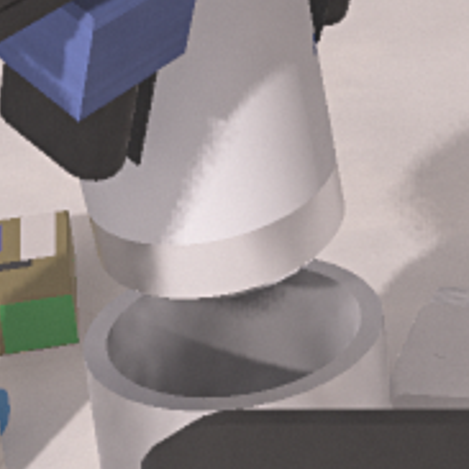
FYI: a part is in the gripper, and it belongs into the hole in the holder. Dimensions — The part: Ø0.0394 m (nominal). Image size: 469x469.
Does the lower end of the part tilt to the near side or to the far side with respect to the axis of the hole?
far side
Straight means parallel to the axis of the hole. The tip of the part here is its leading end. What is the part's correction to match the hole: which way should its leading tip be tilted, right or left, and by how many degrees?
Left, 5 degrees
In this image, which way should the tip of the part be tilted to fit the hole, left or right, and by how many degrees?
Left, 5 degrees
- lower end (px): (224, 235)
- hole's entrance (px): (234, 326)
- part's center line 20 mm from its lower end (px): (201, 127)
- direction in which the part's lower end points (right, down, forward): [0.12, 0.89, 0.43]
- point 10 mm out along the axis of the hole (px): (227, 272)
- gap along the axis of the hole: 16 mm
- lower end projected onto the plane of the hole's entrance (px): (234, 320)
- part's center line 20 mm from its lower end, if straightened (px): (210, 121)
